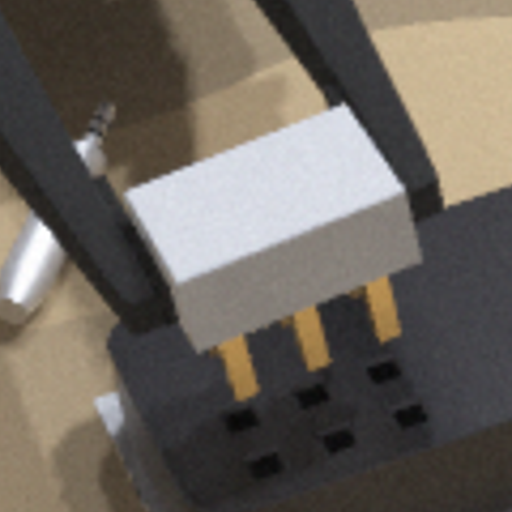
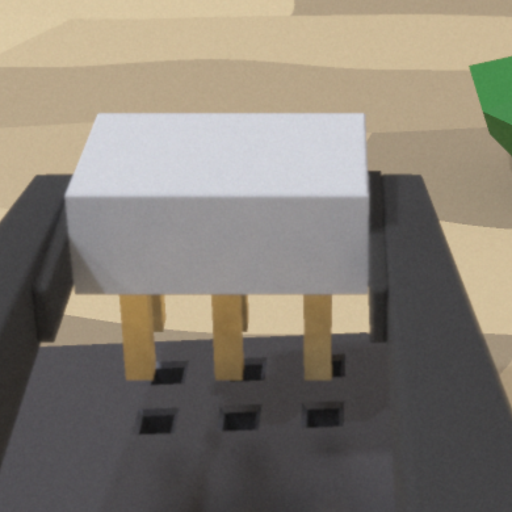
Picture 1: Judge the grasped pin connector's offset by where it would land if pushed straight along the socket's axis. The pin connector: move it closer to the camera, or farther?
Closer
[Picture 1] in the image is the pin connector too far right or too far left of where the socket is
too far left
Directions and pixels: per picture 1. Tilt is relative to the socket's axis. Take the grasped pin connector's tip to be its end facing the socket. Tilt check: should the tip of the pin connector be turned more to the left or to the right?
left
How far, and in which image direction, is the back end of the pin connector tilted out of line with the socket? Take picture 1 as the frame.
3.5° to the left
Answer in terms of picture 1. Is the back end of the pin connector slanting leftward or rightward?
It slants leftward.
